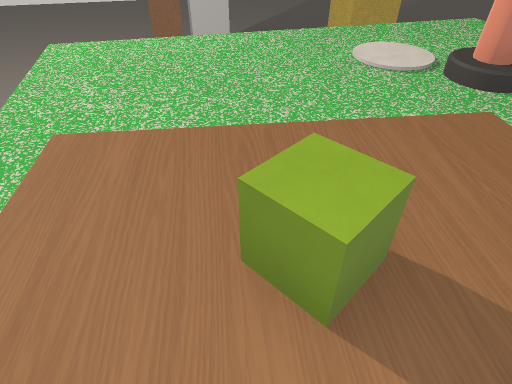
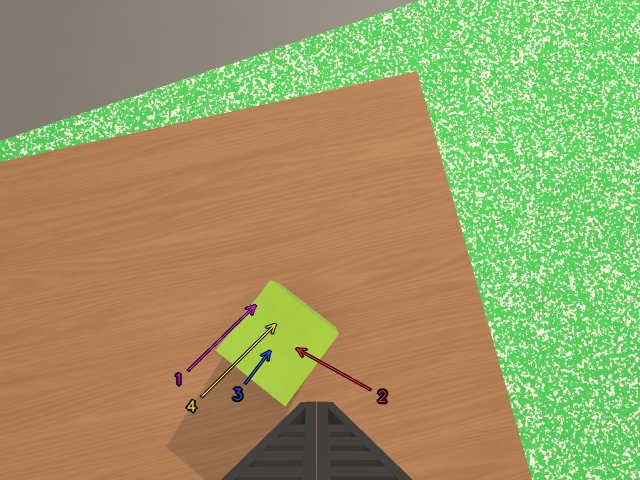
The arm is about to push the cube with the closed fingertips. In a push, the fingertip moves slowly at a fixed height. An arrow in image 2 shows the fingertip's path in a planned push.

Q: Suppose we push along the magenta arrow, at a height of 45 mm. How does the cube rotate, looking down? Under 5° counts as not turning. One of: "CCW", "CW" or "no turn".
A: CW
